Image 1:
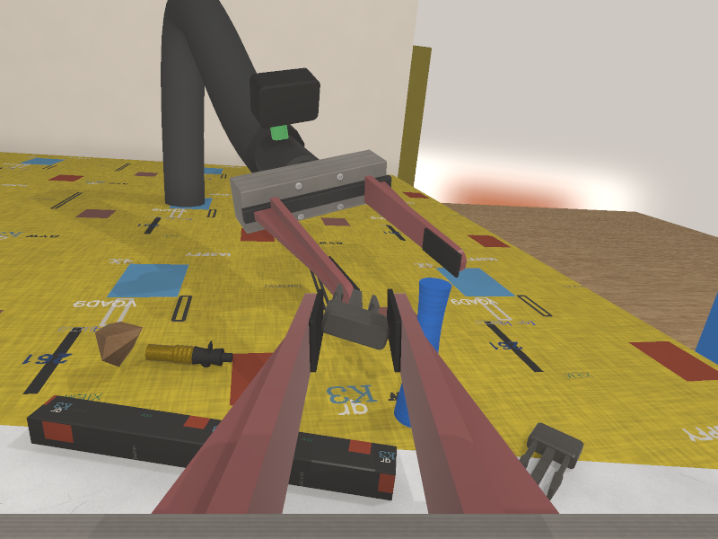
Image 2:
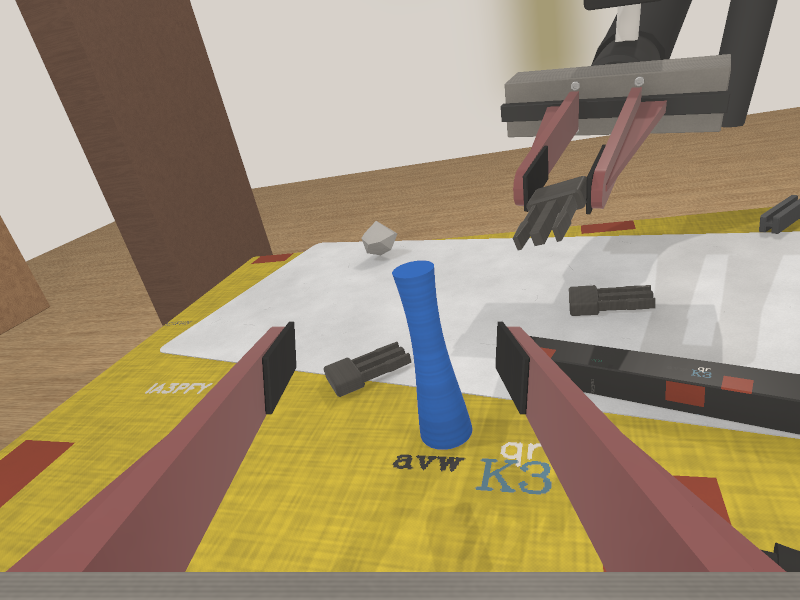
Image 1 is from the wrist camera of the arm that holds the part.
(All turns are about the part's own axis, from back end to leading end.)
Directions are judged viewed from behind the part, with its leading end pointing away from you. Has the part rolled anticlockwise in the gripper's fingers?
no
